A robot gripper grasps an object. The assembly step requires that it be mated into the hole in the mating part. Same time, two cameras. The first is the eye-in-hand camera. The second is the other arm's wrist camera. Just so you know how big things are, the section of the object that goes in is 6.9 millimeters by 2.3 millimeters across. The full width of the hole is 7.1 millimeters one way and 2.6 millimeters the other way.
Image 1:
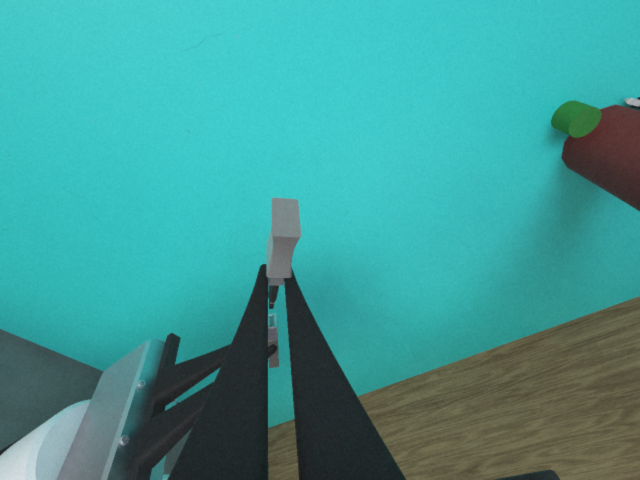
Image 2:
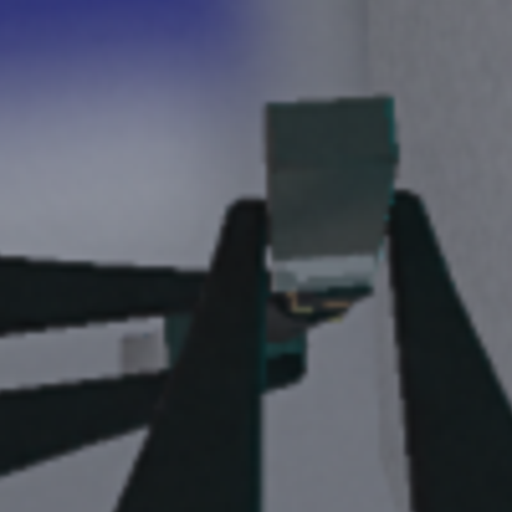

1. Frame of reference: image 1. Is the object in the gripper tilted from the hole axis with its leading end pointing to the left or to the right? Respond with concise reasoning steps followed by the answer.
Leading end at (271, 303)
50 mm back along its center line: (280, 247)
If it were straight, that would be at (266, 224)
The difference has a component of 11.8 px to the right
At about 2.37 px/mm, that's 11.8 / 2.37 = 5.0 mm
Its back end leans asin(5.0 / 50) = 6° that way, so its leading end points to the left
Answer: left
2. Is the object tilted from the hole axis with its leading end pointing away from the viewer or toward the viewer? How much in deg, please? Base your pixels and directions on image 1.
17° away
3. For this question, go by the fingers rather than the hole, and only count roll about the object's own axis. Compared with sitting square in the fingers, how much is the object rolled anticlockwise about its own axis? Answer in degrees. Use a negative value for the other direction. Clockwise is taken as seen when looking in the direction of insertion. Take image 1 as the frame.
-1
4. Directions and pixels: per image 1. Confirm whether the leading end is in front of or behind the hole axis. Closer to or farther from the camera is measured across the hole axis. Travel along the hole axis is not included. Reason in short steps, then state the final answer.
Image 1: leading end at (271, 303), hole at (271, 320)
Image 2: leading end at (343, 285), hole at (321, 261)
Let g be the gap along the axis, d the offset away from image 1's camera, and s the offset to the right in image 1
s ≈ 0.1 mm
In image 1 it looks 8.9 mm out along the axis: 0.65 g + 0.76 d = 8.9
In image 2 it looks 2.6 mm across the axis (right is positive): 0.99 d - 0.14 s = 2.6
Solving: g = 10.6 mm, d = 2.6 mm
Answer: behind
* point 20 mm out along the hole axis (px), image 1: (270, 294)
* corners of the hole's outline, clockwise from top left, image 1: (269, 315), (273, 315), (274, 325), (269, 325)
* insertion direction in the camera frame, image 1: [-0.06, 0.82, 0.56]
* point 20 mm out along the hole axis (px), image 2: (318, 309)
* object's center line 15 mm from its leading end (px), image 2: (300, 307)
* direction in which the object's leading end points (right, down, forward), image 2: [0.43, -0.28, -0.86]
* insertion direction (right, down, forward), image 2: [0.13, -0.37, -0.92]
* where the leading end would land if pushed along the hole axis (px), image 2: (347, 257)
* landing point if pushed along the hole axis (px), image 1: (271, 316)
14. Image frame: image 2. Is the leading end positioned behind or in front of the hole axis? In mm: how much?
0.6 mm behind
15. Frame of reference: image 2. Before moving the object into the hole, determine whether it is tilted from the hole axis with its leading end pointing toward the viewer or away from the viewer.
toward
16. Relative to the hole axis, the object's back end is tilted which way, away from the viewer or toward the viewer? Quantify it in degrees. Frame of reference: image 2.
3° away
